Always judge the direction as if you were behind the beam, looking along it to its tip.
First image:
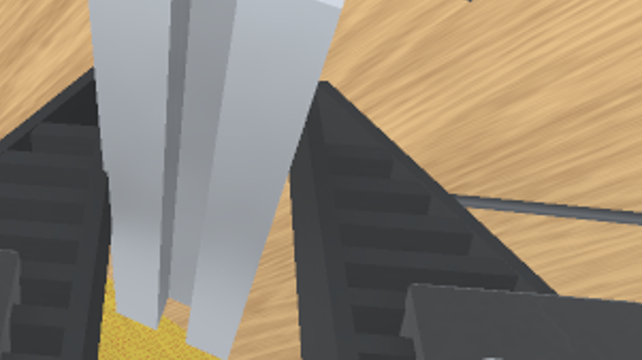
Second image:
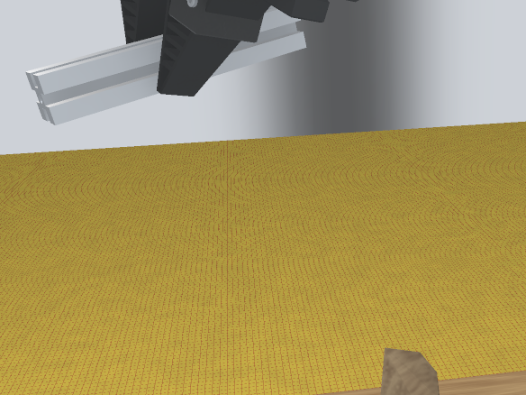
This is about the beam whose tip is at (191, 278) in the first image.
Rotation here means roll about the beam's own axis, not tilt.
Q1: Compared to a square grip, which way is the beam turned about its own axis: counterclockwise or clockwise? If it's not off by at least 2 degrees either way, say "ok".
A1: clockwise

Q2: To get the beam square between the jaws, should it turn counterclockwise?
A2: yes
